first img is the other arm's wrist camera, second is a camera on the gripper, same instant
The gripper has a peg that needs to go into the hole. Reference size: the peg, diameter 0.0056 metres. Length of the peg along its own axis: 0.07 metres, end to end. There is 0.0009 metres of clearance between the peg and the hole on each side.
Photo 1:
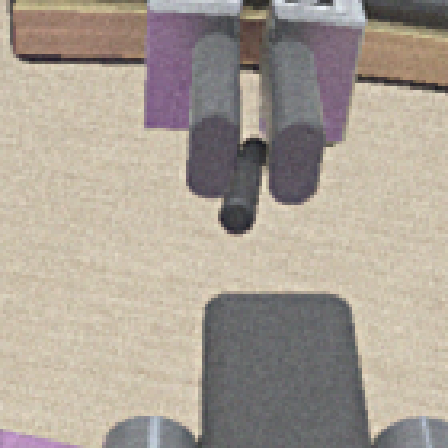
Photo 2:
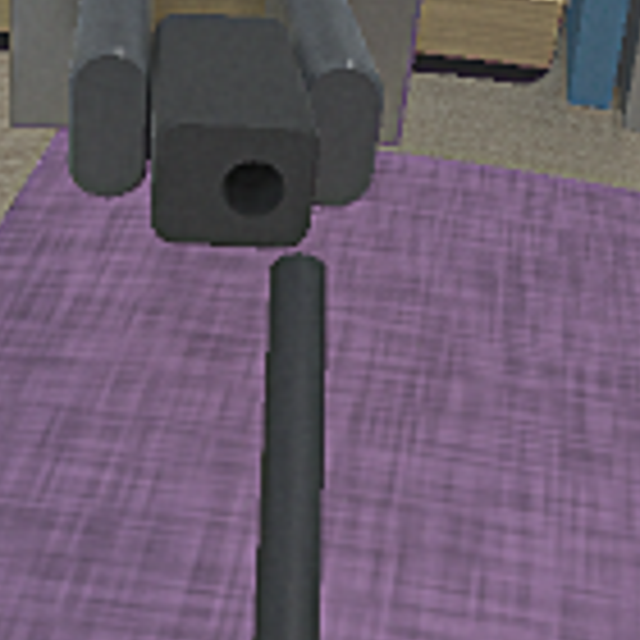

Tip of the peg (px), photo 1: (236, 217)
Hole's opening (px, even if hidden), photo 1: (259, 342)
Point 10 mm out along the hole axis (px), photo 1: (257, 294)
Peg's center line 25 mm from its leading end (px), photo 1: (244, 186)
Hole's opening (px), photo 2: (253, 189)
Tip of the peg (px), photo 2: (298, 266)
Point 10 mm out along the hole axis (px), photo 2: (259, 227)
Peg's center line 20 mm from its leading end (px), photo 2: (293, 429)
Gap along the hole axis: 24.5 mm
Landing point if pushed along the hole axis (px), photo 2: (279, 166)
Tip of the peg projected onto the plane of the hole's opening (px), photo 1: (238, 323)
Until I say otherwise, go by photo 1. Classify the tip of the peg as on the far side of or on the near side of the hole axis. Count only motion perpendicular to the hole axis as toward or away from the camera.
Near side
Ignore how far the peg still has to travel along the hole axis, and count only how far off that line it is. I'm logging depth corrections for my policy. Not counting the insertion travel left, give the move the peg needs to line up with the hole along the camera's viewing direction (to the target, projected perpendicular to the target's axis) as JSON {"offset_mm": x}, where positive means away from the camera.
{"offset_mm": 3.2}
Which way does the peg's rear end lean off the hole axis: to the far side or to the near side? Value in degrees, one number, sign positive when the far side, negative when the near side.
21
